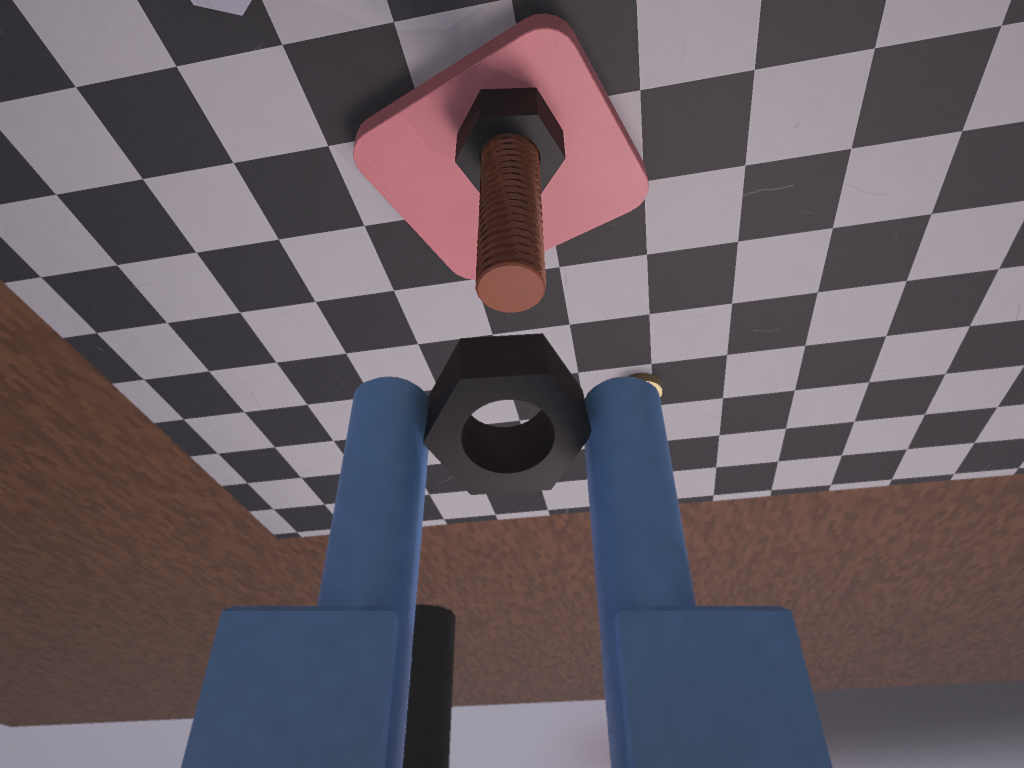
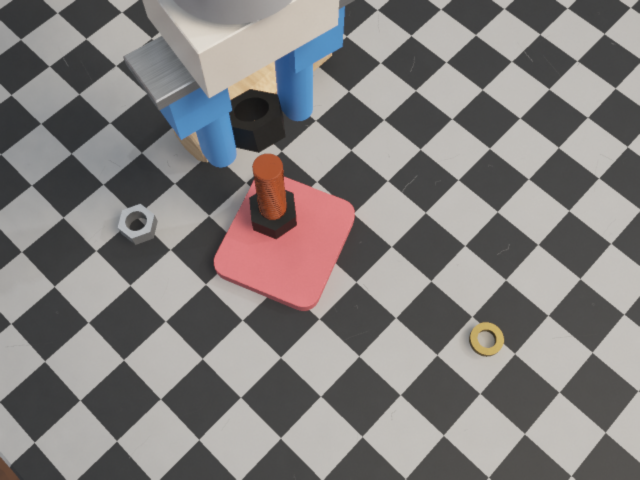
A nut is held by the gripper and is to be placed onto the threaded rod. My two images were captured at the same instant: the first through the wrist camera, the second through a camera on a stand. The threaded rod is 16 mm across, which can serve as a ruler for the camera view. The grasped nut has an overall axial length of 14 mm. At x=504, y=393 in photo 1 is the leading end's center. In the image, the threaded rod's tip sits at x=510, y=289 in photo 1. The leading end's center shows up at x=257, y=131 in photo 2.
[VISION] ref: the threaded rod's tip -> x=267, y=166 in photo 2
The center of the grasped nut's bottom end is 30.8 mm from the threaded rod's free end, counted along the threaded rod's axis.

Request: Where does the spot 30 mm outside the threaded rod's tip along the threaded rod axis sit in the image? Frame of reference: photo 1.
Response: x=511, y=399

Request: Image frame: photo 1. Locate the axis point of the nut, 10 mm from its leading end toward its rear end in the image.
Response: x=507, y=425

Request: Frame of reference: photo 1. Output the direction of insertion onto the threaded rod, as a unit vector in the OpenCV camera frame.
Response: [0.00, -0.78, 0.62]

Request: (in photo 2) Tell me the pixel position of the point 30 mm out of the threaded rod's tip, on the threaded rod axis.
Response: x=263, y=135

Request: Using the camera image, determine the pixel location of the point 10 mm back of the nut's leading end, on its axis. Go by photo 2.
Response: x=253, y=115

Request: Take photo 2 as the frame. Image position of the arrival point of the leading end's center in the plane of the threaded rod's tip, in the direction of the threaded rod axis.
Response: x=261, y=163

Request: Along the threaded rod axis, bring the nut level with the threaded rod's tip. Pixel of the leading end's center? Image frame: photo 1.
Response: x=504, y=279

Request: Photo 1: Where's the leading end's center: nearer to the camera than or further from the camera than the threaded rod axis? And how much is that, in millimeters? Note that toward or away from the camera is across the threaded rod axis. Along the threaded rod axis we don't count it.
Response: 3.1 mm nearer

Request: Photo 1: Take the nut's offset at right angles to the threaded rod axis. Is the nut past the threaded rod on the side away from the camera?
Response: No

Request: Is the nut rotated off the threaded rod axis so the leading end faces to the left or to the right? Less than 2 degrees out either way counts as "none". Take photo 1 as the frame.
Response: left

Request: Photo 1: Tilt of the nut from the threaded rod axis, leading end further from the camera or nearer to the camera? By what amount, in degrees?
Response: 18 degrees further

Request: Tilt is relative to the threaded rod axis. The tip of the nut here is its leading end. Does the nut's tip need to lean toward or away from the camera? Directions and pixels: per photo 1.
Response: It needs to lean toward the camera.

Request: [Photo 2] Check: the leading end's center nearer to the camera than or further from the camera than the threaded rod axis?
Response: further

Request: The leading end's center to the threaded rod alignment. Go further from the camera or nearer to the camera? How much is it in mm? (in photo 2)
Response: 2.2 mm nearer
